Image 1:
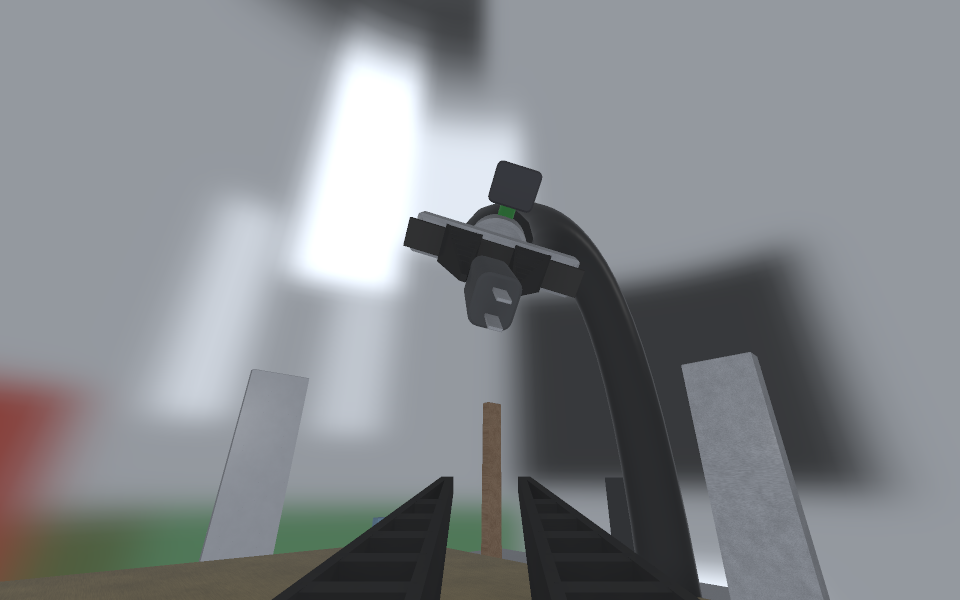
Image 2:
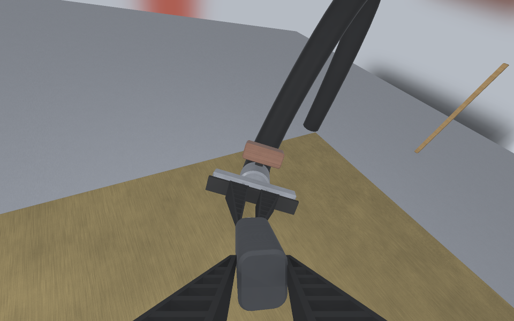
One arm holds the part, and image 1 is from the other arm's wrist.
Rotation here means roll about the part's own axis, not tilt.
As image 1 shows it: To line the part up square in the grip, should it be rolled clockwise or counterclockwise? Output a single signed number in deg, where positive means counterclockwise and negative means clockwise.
-0.2
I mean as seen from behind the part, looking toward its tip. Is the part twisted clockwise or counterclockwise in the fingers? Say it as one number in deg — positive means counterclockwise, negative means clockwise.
-0.2
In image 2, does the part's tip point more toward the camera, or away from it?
Away
